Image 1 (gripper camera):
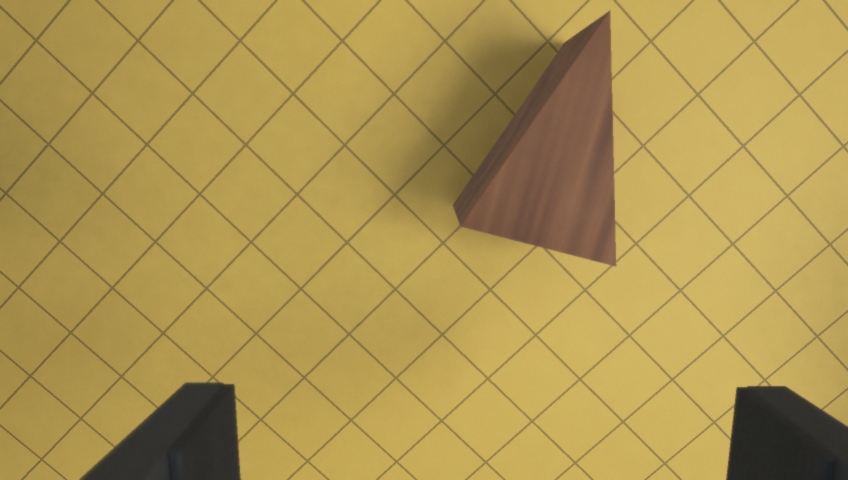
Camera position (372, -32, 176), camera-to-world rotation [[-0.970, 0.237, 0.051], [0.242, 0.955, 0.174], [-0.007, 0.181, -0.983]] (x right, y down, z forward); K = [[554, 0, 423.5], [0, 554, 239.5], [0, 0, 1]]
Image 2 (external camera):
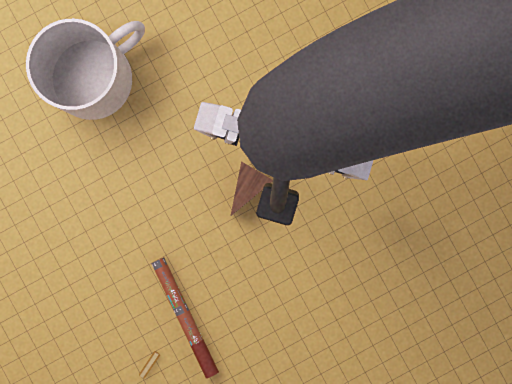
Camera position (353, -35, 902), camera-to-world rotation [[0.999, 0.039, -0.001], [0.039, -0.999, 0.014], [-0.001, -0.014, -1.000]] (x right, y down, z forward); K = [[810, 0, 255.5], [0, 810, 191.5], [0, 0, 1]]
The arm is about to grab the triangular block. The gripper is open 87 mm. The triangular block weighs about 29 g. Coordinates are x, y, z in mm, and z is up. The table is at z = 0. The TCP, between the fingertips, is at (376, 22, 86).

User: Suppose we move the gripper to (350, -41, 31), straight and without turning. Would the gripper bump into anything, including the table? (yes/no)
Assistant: no

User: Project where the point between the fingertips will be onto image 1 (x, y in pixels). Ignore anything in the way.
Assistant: (507, 84)

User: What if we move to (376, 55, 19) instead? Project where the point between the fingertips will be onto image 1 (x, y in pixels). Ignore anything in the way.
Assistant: (486, 421)

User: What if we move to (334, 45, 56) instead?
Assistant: (668, 422)
